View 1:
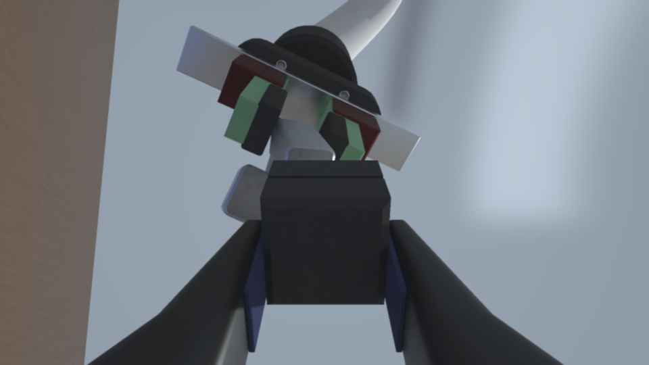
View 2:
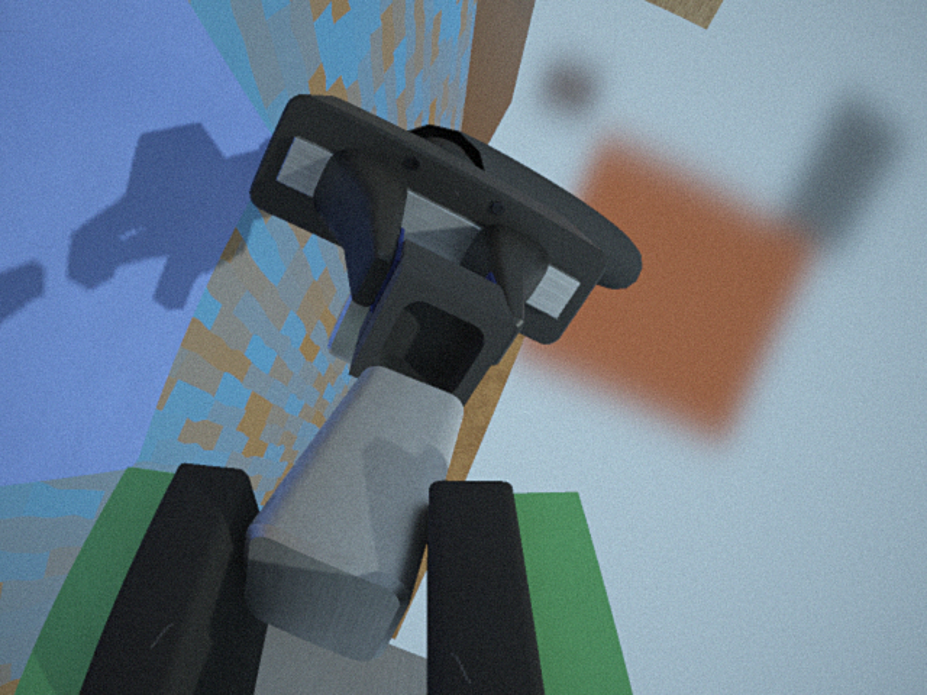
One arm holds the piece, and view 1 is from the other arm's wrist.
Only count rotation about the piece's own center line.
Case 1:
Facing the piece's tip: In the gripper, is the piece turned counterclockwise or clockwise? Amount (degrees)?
counterclockwise, 17°
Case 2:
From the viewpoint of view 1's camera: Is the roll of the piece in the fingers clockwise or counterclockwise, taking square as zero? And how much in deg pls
counterclockwise, 17°
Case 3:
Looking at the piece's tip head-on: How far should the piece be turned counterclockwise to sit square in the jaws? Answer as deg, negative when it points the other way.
-17
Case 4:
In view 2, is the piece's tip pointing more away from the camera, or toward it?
away
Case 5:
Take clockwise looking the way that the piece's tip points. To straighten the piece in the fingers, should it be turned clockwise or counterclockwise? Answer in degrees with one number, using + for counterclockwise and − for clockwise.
17
